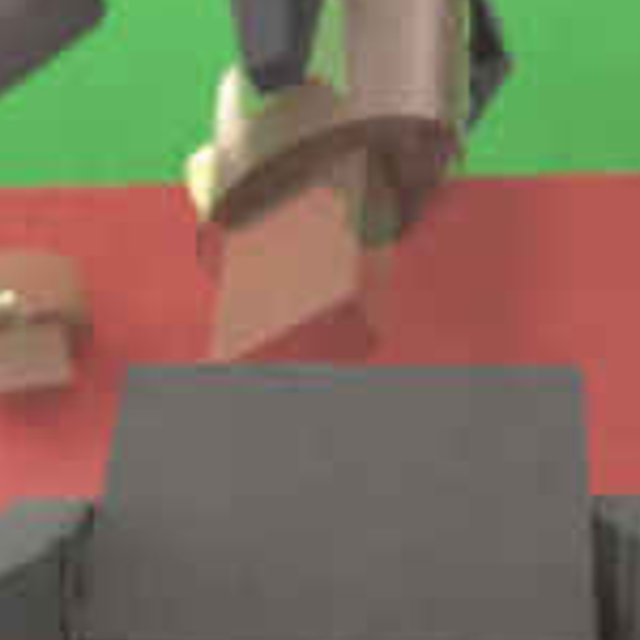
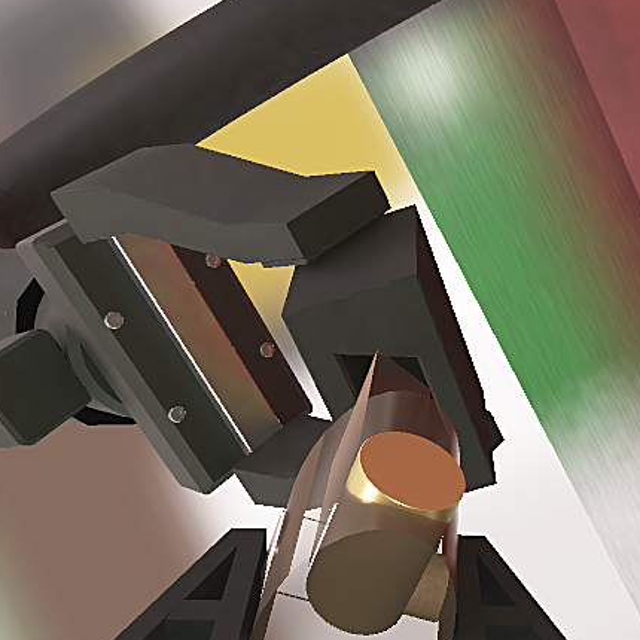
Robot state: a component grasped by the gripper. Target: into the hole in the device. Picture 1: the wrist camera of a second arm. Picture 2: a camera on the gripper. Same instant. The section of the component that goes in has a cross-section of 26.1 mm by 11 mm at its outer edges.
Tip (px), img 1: [307, 354]
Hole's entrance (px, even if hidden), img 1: [360, 433]
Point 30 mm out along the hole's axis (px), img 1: [374, 253]
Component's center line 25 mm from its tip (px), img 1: [322, 204]
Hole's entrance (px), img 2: [400, 408]
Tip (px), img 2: [384, 414]
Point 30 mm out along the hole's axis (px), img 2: [398, 511]
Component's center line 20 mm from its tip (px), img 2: [372, 489]
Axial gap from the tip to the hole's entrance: 0.012 m
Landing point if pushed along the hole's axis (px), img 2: [386, 378]
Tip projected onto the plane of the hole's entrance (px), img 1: [298, 432]

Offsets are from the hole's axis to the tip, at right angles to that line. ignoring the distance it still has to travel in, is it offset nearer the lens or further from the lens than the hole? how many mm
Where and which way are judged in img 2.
nearer the lens, 7 mm

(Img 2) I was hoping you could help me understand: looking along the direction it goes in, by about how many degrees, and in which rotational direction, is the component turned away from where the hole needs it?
39° clockwise

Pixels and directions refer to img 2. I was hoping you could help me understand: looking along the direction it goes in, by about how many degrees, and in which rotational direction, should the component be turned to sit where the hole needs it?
39° counterclockwise

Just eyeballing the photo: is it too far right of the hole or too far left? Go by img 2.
It's too far left.

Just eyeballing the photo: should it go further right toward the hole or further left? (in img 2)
It should go further right.

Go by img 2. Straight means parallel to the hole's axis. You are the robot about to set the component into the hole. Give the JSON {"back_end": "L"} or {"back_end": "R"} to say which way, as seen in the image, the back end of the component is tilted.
{"back_end": "L"}

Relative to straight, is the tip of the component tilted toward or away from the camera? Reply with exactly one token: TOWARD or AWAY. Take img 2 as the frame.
TOWARD

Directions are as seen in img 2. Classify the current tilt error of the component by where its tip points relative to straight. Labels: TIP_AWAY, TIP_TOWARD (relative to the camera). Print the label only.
TIP_TOWARD

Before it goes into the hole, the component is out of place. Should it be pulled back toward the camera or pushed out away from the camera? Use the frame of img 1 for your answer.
Pulled back
